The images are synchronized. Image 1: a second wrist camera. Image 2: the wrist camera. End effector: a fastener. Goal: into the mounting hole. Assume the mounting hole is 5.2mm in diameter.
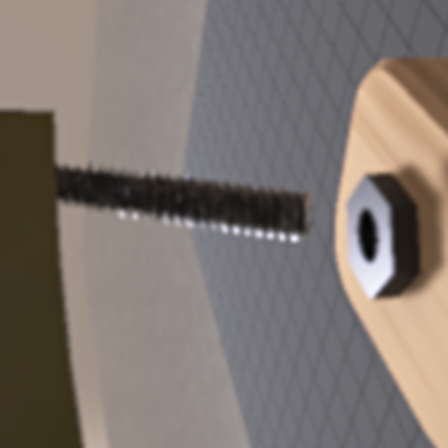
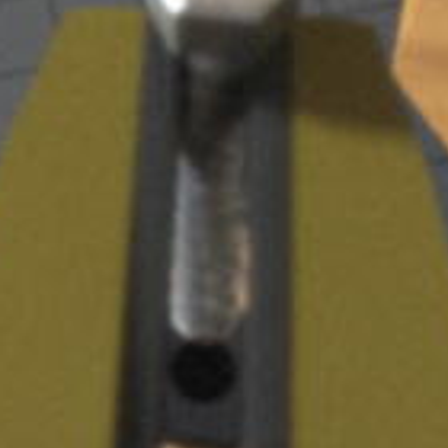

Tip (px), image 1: (305, 216)
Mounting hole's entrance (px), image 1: (367, 235)
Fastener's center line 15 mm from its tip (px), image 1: (149, 195)
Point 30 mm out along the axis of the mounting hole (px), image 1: (50, 244)
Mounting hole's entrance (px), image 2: (203, 369)
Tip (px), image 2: (205, 313)
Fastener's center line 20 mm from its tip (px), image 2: (214, 144)
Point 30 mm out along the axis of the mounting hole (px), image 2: (209, 195)
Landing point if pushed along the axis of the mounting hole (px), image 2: (204, 339)
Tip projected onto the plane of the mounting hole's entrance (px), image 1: (361, 214)

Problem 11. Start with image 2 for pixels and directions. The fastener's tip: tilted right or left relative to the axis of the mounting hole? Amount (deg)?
1 degree left

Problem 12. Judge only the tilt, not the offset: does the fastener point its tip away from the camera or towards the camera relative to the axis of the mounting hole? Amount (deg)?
11 degrees towards

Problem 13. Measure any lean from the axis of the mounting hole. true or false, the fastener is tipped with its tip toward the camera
true

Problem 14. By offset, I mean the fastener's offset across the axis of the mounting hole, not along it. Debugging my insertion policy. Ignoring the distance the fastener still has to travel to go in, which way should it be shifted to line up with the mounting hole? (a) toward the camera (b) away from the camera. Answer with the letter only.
a

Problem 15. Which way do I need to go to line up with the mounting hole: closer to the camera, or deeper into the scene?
Closer to the camera.
